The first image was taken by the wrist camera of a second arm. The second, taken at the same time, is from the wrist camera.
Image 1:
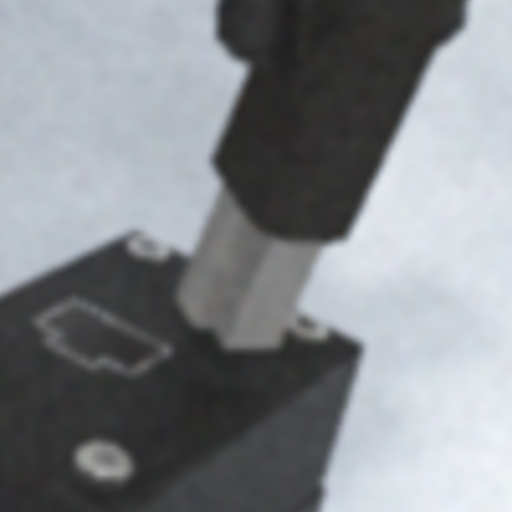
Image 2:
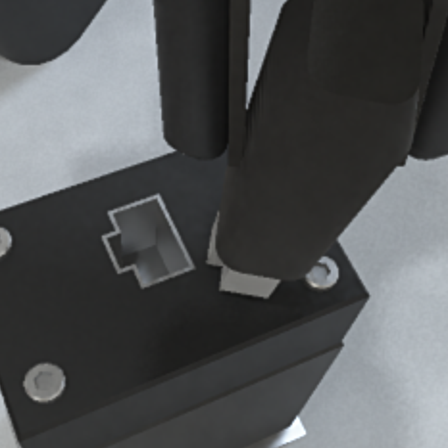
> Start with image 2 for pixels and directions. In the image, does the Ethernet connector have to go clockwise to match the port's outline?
No.
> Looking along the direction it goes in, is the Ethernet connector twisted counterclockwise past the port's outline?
No.
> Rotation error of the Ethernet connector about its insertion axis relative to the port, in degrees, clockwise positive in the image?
+32.0
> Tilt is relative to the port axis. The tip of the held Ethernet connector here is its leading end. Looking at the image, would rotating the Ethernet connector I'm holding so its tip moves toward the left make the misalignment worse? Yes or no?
Yes
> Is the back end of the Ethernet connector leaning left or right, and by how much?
Right, 3.7°
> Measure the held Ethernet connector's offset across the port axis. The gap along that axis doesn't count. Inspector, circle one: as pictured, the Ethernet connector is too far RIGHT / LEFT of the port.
Right
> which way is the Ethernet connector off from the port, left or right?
right
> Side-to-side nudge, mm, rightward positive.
-13.7 mm
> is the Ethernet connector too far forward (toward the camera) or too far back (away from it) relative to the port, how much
too far forward, 1.7 mm
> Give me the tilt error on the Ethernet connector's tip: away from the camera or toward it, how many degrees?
Away from the camera, 7.5°
